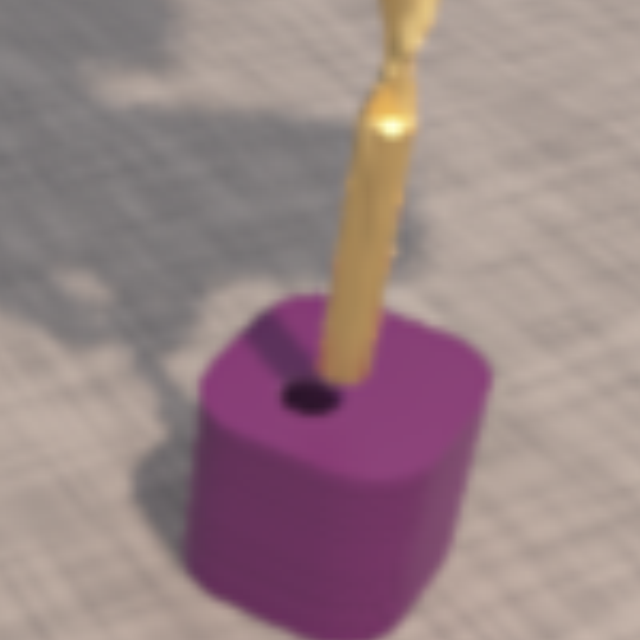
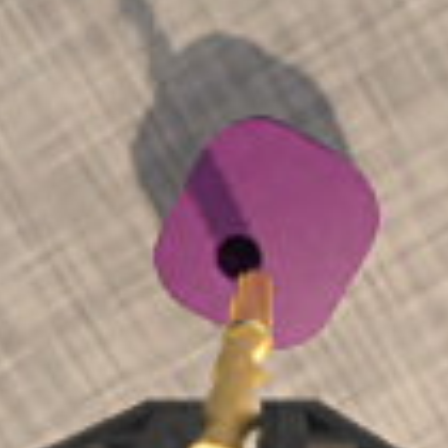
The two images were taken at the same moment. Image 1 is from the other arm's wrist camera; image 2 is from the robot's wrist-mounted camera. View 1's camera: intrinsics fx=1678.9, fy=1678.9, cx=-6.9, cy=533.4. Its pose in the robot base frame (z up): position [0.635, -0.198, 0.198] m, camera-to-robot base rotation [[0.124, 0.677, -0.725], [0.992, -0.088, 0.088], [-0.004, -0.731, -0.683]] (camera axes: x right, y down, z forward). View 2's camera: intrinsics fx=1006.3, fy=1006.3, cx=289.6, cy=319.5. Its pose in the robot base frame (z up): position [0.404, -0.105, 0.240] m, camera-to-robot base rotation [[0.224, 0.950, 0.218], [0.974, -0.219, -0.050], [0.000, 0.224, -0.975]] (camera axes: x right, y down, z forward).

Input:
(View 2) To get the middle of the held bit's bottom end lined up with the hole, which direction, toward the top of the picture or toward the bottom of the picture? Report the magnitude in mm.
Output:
Up, 5 mm

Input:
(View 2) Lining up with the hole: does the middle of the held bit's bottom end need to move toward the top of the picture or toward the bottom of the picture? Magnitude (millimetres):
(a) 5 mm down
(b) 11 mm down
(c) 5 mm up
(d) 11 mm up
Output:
c

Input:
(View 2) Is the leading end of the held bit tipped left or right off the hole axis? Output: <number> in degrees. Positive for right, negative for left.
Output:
0
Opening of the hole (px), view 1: (309,394)
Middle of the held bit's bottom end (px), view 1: (343,372)
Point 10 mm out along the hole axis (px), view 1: (317,342)
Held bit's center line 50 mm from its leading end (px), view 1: (395,68)
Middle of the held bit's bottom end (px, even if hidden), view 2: (255,289)
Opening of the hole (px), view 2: (237,258)
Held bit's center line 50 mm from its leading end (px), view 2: (243,354)
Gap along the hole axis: 8 mm
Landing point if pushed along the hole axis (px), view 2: (256,282)
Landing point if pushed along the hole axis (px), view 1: (335,415)
